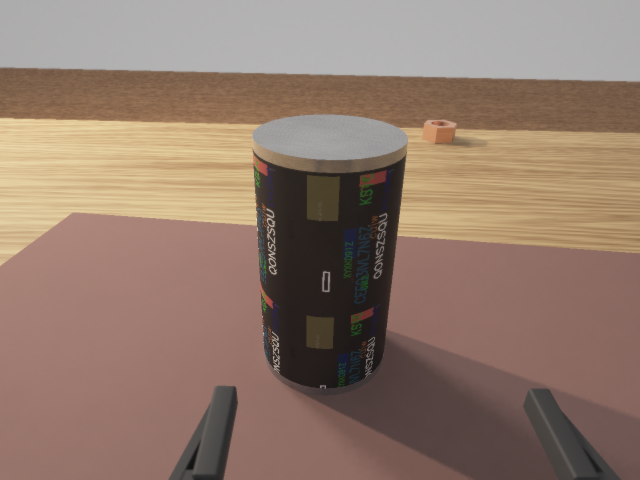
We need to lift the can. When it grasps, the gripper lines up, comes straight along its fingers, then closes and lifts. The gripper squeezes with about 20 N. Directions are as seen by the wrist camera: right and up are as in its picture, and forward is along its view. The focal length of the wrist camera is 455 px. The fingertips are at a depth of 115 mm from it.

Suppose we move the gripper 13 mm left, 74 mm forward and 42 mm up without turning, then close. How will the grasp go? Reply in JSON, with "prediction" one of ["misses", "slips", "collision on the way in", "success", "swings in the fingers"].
{"prediction": "slips"}
